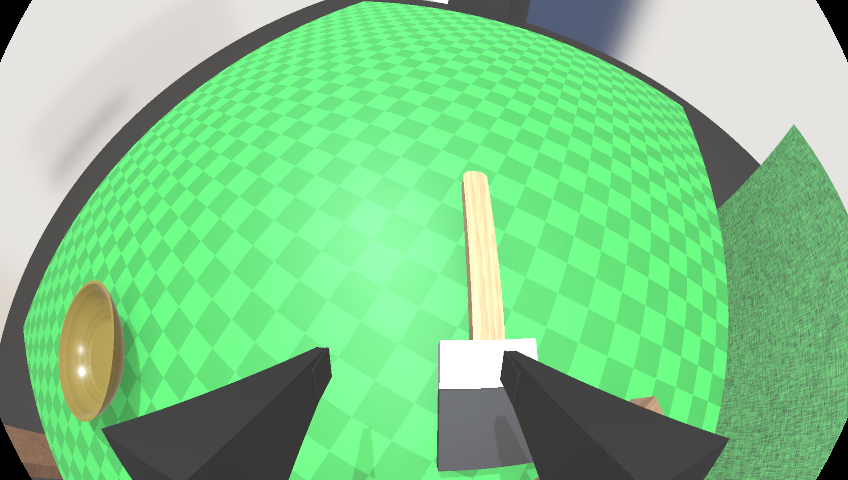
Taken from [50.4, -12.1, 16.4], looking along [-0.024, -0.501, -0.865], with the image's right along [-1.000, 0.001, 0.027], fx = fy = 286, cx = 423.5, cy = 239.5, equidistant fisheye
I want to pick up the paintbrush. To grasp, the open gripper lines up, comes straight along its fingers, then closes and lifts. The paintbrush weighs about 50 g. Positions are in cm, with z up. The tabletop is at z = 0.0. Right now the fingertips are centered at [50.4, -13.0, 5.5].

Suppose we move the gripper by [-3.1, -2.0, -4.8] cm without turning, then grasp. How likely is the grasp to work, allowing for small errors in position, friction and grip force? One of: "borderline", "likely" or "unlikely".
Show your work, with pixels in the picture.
Open fingertips: [412, 338] and [526, 335]
Their height above the table: 0.7 cm
Way in: a finger hits the paintbrush at [533, 354].
Answer: unlikely

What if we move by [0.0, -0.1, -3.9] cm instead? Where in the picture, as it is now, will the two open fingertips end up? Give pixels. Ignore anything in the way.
[352, 368] and [480, 371]

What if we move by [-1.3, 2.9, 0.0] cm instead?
[362, 439] and [537, 433]
